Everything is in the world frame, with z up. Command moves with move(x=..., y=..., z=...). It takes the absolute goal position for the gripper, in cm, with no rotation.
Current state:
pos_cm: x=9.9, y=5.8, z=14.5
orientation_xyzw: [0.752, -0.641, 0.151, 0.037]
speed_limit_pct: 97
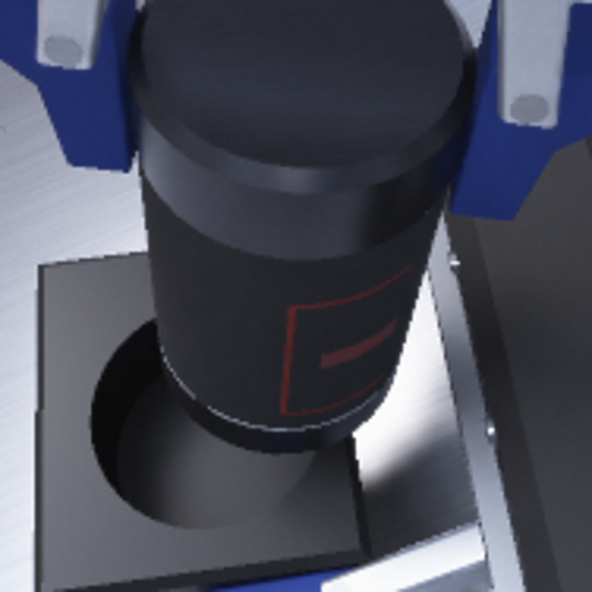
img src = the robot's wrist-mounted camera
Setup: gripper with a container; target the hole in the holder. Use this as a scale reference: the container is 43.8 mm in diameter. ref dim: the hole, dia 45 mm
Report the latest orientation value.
[0.752, -0.641, 0.151, 0.037]
